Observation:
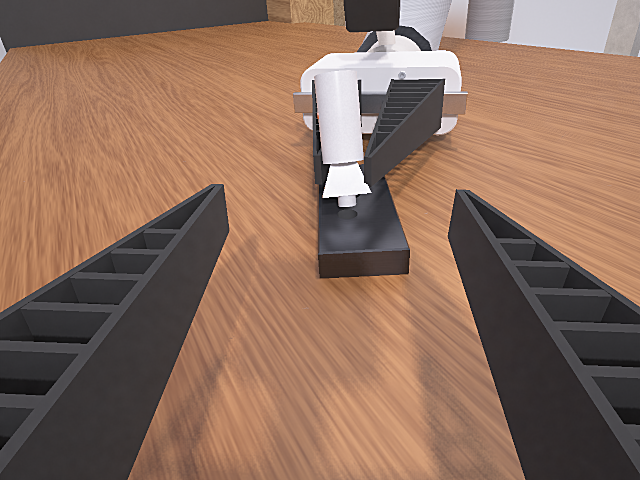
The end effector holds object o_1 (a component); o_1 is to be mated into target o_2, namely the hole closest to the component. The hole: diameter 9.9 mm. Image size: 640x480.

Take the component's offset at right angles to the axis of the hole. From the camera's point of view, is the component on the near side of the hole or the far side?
The far side.

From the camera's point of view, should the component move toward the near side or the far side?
Toward the near side.

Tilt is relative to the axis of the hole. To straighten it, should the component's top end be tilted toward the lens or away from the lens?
Toward the lens, 17.9 degrees.

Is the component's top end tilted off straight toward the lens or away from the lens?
Away from the lens, 17.9 degrees.

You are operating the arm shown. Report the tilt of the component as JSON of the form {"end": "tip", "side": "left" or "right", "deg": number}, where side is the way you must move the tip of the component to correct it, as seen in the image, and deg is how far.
{"end": "tip", "side": "left", "deg": 3.7}

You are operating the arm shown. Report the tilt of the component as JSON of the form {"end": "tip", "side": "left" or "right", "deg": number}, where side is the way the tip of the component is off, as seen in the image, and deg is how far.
{"end": "tip", "side": "right", "deg": 3.7}

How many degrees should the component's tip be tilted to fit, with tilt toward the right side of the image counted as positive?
-3.7°
